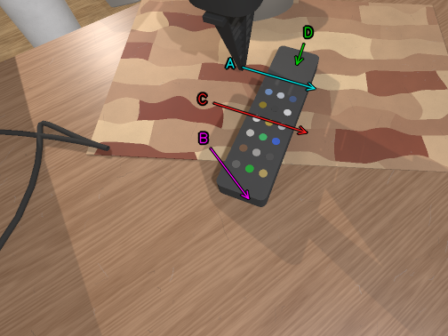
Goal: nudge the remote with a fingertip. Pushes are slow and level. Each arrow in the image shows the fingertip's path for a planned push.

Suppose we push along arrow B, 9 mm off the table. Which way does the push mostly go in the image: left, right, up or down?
down

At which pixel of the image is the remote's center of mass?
[273, 117]

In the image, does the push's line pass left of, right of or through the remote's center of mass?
Left of it

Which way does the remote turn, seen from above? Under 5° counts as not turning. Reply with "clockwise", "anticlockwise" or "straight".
anticlockwise
